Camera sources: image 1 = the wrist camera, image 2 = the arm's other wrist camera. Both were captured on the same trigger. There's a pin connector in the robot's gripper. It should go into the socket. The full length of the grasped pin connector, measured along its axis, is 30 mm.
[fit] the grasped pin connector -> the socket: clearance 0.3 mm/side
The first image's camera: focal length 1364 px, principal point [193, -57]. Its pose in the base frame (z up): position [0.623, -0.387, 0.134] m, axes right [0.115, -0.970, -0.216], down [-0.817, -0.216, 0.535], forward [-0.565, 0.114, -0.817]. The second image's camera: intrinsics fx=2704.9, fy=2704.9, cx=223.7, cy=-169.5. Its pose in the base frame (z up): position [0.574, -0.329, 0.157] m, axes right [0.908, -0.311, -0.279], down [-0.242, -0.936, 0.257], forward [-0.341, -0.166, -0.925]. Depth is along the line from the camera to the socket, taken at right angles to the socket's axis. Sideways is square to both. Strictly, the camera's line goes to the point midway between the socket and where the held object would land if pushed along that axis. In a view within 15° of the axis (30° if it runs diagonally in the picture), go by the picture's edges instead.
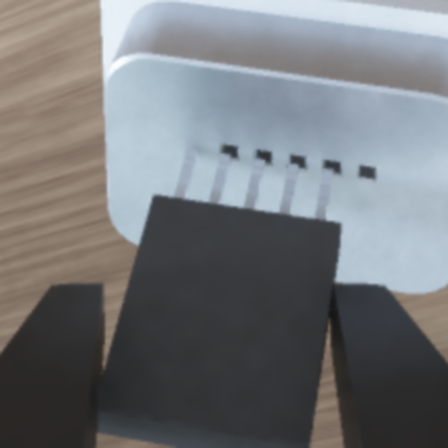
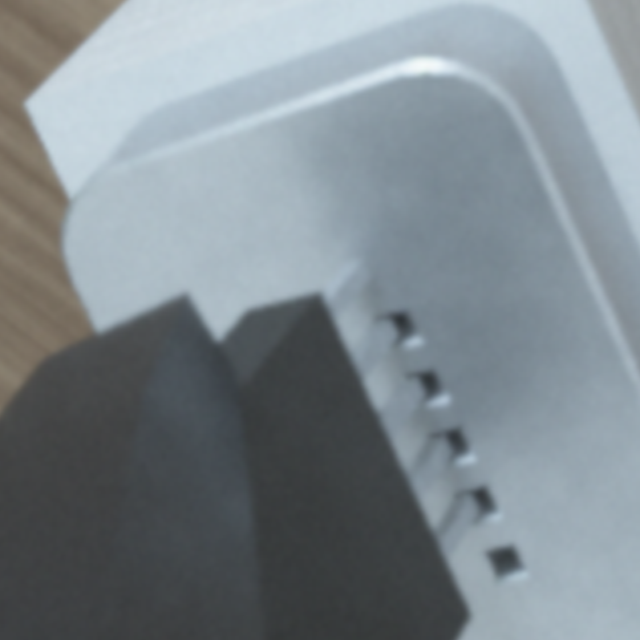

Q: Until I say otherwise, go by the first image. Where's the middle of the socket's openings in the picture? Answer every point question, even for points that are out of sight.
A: [297, 163]
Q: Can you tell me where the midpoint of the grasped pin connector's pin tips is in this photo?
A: [259, 162]
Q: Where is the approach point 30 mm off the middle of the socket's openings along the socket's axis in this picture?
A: [242, 404]
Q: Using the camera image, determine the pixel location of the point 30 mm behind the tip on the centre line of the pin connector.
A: [200, 435]
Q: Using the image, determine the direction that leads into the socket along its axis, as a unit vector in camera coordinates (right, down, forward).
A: [0.22, -0.53, 0.82]
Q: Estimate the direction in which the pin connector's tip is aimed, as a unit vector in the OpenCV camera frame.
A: [0.20, -0.67, 0.72]
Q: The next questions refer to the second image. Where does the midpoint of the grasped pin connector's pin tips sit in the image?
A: [413, 387]
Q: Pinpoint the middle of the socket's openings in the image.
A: [451, 447]
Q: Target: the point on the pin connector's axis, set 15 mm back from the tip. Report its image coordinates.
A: [301, 544]
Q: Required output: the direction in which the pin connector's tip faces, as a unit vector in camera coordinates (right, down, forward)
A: [0.41, -0.32, 0.85]
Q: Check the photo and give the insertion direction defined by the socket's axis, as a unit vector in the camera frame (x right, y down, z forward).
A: [0.28, -0.26, 0.93]
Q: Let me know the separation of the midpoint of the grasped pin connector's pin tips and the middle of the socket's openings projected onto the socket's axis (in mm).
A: 0 mm
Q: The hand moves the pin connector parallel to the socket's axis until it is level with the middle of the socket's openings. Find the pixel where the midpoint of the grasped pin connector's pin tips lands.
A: [414, 385]
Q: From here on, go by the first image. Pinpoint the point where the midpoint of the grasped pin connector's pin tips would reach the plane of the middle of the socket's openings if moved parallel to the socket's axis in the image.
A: [260, 160]
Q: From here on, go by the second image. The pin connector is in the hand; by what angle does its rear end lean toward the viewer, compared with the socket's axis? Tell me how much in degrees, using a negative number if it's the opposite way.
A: -7
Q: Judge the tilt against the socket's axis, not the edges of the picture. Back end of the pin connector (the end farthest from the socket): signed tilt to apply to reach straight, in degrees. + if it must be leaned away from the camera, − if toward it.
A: -7°
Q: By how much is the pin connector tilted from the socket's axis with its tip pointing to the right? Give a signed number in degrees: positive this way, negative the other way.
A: +6
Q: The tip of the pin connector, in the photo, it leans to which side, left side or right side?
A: right
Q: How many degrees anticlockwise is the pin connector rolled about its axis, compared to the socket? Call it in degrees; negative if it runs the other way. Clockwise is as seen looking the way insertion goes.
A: 0
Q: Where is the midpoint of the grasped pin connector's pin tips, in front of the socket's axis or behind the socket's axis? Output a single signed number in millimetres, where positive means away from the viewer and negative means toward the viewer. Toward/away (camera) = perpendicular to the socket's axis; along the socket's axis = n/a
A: -2
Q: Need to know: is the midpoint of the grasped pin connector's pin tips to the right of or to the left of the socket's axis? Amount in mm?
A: left, 3 mm
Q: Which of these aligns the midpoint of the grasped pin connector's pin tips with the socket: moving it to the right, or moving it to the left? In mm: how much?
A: right, 3 mm
